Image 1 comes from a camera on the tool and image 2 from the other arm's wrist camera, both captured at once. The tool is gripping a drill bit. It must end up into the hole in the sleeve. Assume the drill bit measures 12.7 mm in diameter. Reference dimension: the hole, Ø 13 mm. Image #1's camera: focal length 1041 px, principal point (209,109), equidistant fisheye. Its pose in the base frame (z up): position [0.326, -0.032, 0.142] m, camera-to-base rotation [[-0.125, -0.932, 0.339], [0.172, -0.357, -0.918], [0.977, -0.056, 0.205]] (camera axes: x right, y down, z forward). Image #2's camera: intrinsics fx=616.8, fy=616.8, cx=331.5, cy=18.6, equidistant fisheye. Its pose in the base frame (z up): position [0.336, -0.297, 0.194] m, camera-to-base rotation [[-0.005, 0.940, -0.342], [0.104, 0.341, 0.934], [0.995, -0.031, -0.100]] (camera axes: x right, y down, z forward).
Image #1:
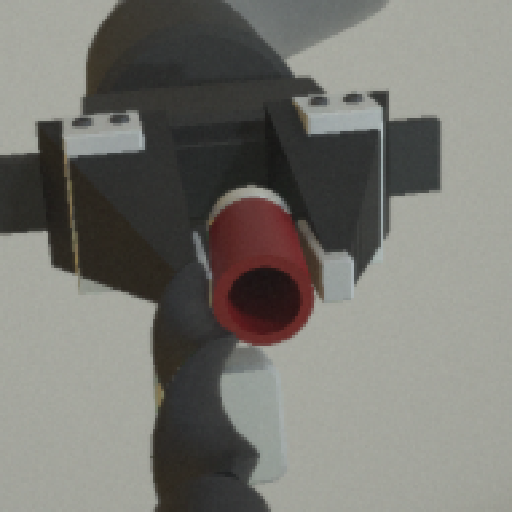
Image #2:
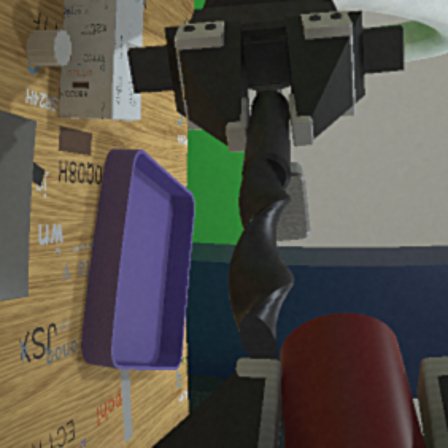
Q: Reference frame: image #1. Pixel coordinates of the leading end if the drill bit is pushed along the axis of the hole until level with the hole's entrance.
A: (190,269)
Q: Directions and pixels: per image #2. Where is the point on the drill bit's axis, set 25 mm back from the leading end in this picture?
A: (262,259)
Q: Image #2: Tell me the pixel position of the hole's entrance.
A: (339,355)
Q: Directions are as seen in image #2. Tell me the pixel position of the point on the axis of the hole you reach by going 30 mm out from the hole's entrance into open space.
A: (322,242)
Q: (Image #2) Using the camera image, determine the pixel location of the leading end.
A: (258,341)
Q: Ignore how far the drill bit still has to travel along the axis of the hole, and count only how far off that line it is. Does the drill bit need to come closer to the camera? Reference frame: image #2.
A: Yes.
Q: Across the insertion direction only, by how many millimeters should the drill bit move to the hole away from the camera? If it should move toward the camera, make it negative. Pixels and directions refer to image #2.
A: -6.7 mm
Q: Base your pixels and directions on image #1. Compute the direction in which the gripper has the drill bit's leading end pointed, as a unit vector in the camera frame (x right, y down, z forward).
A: [-0.05, -0.22, 0.98]
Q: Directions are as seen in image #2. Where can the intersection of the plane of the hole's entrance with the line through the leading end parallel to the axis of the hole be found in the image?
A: (258,388)
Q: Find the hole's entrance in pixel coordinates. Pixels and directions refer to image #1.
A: (264,301)
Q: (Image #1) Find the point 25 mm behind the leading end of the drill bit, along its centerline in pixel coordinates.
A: (197,365)
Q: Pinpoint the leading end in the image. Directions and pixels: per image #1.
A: (190,296)
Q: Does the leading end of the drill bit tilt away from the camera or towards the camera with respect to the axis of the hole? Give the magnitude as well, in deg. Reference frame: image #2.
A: 2° towards
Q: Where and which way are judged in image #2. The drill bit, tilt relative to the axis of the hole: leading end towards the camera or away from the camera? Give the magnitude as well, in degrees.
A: 2° towards
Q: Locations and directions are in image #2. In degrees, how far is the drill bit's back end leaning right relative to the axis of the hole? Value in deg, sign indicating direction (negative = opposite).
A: 1
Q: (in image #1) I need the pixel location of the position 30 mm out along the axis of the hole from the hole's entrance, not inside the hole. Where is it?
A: (280,388)
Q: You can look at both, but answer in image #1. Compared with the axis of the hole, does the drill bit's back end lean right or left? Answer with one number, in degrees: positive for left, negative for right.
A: -1
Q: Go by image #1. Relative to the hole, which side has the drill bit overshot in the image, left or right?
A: Left
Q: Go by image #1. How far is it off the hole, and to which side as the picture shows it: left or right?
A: 12.0 mm to the left
